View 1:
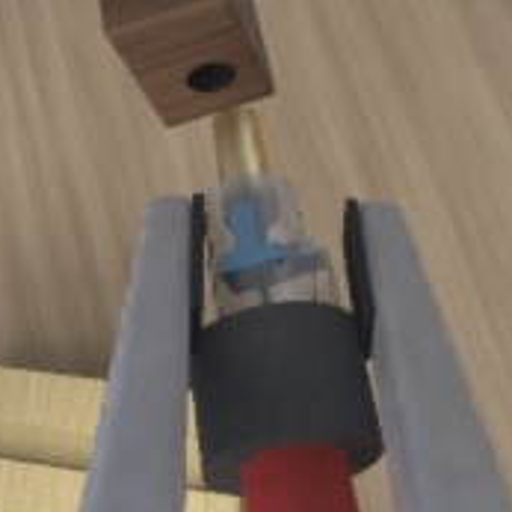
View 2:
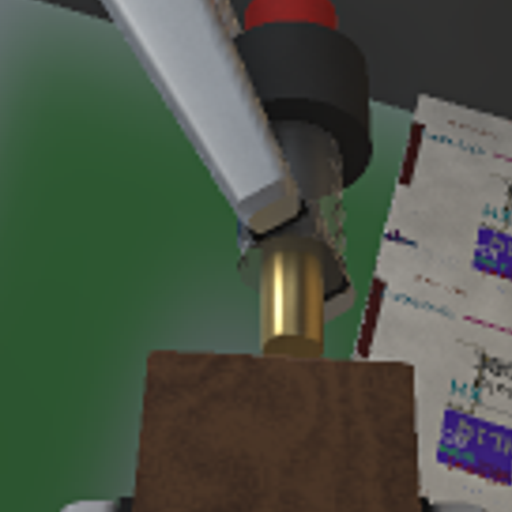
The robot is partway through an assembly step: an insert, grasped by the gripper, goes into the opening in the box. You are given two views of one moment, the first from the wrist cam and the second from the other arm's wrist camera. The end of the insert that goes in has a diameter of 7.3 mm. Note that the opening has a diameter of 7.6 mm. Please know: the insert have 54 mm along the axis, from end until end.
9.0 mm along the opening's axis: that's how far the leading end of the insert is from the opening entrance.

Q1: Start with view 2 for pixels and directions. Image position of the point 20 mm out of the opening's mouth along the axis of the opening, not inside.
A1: [309, 261]
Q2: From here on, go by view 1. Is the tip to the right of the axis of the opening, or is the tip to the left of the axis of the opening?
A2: Right
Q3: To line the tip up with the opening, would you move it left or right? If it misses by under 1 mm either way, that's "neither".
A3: Left
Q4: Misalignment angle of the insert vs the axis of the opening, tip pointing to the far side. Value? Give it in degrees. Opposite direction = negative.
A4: +1
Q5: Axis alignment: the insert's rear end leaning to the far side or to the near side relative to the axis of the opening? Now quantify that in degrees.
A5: 1° to the near side
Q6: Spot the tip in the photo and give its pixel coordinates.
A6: [235, 121]
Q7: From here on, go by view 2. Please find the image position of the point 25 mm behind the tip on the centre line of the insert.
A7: [291, 180]
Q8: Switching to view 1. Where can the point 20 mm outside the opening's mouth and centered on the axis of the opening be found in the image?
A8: [237, 206]
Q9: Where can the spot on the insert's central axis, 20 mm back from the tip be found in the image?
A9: [259, 261]
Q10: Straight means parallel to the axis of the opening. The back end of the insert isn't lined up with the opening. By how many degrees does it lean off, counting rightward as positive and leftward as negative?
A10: -2°
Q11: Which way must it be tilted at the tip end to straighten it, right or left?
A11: left
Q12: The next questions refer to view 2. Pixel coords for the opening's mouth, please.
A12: [307, 408]
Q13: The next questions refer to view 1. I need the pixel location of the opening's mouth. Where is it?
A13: [211, 77]
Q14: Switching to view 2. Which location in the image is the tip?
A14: [292, 351]
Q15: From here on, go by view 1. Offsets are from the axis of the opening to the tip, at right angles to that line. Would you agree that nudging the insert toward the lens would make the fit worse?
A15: Yes
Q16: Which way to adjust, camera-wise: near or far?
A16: Far.
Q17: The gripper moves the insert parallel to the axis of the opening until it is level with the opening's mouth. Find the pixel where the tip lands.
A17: [223, 66]
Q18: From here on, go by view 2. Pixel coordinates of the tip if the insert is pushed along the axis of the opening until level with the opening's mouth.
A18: [291, 420]
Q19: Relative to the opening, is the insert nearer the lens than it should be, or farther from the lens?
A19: Farther
